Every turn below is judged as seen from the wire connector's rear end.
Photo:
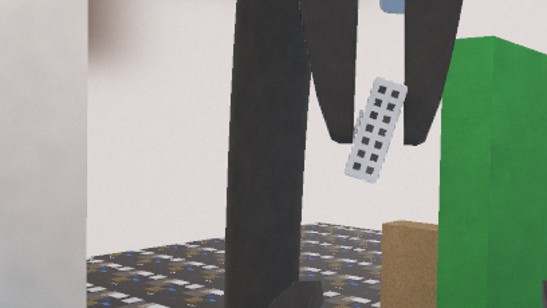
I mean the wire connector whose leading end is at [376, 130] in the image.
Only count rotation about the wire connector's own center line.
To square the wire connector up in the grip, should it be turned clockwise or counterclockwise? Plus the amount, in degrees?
Clockwise, 17°
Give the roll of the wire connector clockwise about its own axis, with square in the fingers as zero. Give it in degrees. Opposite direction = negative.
-17
